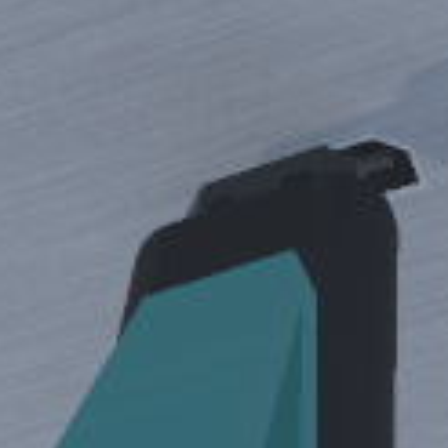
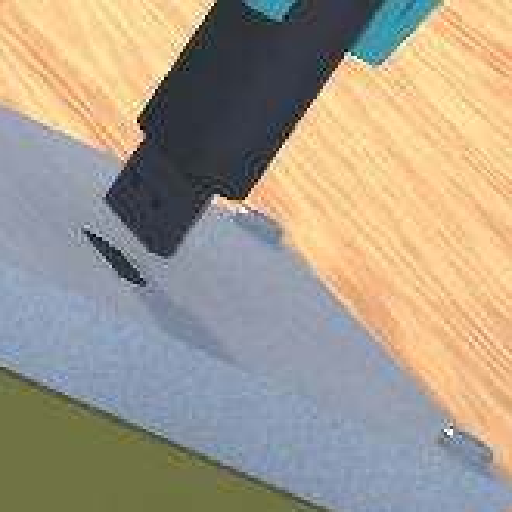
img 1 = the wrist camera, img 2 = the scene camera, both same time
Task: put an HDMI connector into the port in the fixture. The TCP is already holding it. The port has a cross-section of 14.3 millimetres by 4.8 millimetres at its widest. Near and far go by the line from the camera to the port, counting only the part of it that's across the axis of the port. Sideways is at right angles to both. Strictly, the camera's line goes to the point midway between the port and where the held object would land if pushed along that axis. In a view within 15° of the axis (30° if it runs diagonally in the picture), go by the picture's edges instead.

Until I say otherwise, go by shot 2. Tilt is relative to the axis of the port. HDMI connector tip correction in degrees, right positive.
1.8
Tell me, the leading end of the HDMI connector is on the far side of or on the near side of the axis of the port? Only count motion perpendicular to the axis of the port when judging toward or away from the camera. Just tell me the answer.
Far side
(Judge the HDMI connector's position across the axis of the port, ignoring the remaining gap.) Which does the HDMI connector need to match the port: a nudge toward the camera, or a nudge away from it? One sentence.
It needs a nudge toward the camera.
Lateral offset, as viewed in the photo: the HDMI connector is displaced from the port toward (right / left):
Right
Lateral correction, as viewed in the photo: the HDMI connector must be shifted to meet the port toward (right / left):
Left
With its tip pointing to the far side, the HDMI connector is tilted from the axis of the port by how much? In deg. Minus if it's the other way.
-0.8
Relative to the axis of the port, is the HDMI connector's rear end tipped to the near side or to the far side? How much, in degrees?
0.8° to the far side
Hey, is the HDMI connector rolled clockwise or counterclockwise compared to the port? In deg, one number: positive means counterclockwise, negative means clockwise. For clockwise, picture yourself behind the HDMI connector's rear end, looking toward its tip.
2.0
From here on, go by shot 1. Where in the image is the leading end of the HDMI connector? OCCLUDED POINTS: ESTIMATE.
(273, 188)
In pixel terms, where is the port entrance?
(322, 182)
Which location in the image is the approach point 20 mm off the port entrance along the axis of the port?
(314, 325)
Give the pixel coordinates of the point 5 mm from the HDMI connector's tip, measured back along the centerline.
(269, 220)
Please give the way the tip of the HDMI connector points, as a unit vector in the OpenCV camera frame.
[0.08, -0.35, 0.93]
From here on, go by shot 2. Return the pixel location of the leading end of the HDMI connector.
(139, 232)
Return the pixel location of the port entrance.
(116, 259)
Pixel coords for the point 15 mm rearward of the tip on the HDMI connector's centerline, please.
(219, 116)
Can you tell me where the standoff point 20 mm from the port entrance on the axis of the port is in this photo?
(217, 101)
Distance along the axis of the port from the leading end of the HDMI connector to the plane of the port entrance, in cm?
0.31 cm
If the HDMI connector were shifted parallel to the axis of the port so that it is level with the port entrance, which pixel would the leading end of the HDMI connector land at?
(124, 256)
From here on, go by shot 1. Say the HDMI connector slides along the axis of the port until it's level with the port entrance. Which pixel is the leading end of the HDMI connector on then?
(275, 168)
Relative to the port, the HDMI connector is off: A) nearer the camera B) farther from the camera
A
